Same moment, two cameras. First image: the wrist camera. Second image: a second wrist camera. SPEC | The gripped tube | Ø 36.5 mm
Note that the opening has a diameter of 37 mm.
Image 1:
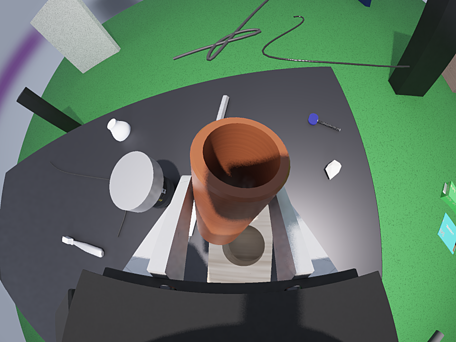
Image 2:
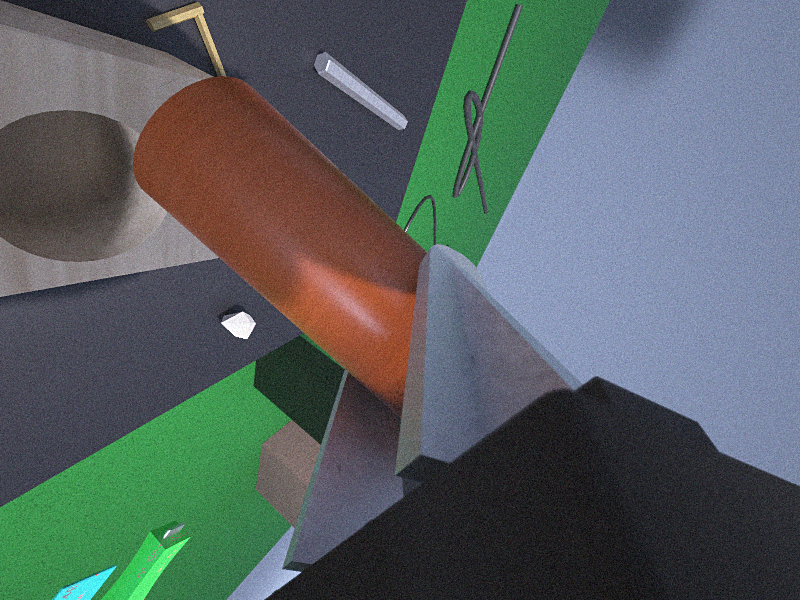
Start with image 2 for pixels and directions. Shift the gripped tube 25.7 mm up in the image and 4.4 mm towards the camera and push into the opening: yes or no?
No. That move goes the wrong way. Swing the gripped tube's tail end 7° up in the image and 22° towards the camera, pivoting on its tip. Shift the gripped tube 25.7 mm down in the image and 4.4 mm towards the camera. Then push it straight in.
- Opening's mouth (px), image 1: (243,245)
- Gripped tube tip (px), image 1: (219,223)
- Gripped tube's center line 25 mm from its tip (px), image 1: (222,214)
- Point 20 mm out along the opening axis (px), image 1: (239,247)
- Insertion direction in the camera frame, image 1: [0.20, 0.29, 0.94]
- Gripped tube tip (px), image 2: (206,145)
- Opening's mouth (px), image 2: (90,193)
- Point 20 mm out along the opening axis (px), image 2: (138,232)
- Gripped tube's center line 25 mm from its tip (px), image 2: (282,214)
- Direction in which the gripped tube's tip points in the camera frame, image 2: [-0.73, -0.68, -0.08]
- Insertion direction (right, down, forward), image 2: [-0.81, -0.52, 0.29]
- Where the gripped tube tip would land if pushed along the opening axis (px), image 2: (174,125)
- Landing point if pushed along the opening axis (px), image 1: (223,223)
